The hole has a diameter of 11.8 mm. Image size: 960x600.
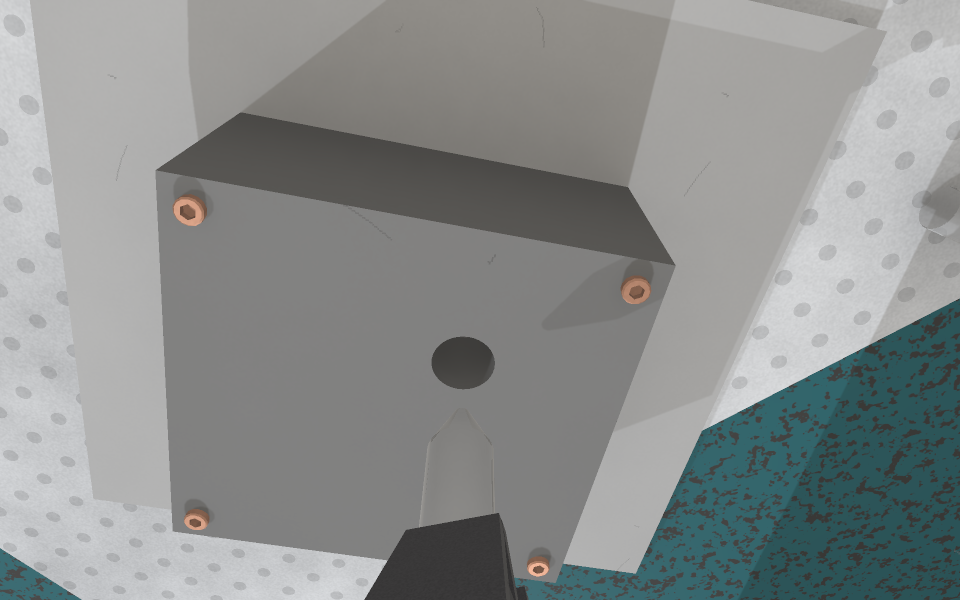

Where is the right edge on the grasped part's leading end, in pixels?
(469, 414)
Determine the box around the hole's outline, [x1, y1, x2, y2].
[431, 336, 494, 389]
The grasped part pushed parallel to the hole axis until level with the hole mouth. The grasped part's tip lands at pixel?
(463, 365)
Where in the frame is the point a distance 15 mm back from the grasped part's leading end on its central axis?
(459, 479)
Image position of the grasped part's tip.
(461, 413)
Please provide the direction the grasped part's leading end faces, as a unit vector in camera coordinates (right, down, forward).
[0.00, -0.48, 0.88]
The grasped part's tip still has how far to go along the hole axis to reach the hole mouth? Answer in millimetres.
14.1 mm
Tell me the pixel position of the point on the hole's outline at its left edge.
(431, 362)
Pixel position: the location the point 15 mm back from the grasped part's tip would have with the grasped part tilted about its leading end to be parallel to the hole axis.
(458, 479)
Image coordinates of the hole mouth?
(463, 363)
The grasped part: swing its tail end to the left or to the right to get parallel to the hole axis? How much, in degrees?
Left, 0.2°
